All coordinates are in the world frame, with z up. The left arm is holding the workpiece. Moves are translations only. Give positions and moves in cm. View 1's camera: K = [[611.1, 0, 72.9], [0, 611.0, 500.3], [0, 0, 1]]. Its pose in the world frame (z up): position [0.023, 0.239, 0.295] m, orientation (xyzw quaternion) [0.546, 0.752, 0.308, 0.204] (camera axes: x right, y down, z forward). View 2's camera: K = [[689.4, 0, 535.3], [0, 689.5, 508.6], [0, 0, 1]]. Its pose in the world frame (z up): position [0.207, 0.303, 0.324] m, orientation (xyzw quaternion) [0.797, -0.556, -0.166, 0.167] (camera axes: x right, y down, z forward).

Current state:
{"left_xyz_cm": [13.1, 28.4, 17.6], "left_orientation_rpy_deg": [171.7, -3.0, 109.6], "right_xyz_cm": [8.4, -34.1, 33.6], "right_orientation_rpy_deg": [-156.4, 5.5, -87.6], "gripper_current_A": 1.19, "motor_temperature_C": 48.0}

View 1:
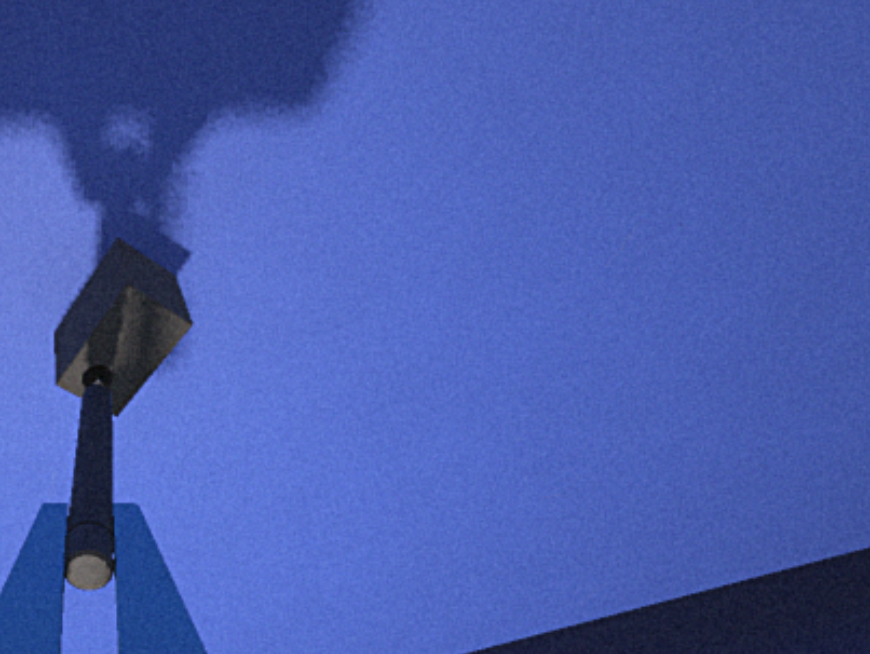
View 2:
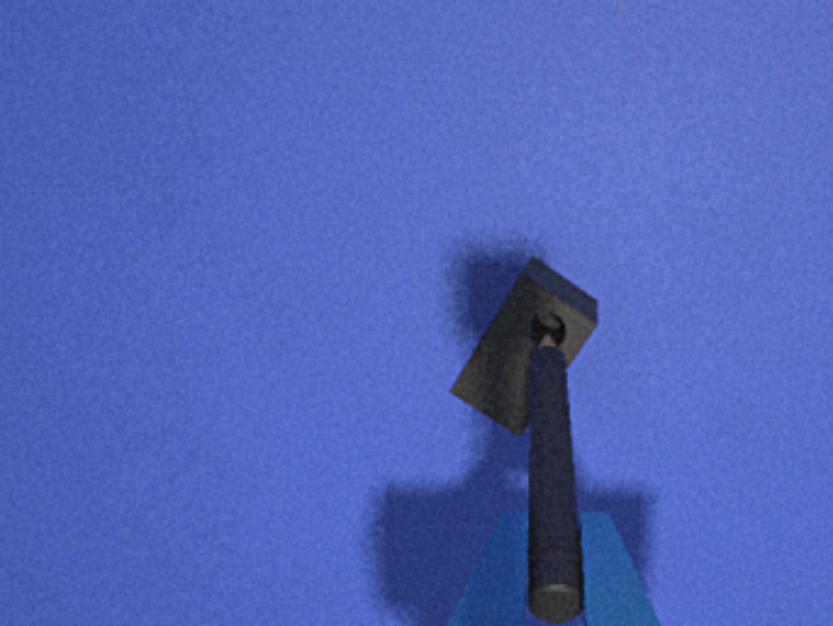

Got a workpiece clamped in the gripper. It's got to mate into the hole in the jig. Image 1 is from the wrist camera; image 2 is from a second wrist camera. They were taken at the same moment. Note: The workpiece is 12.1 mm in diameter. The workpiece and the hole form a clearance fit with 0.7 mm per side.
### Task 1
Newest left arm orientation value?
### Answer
[171.7, -3.0, 109.6]

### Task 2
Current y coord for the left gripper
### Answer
28.4 cm

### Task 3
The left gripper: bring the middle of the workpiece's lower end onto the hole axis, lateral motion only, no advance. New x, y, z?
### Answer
[13.2, 28.4, 17.6]
